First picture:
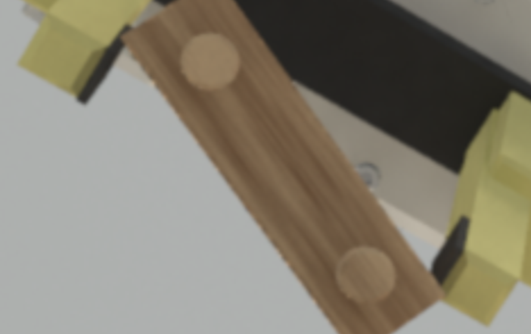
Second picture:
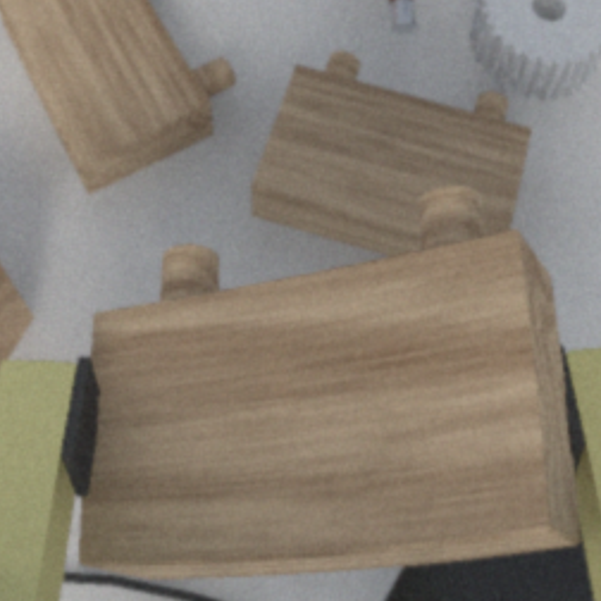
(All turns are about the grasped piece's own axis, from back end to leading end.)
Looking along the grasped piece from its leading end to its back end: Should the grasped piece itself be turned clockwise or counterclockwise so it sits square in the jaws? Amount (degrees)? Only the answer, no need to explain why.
Counterclockwise, 25°
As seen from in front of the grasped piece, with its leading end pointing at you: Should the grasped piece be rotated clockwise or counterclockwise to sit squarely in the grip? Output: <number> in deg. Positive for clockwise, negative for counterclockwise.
-25
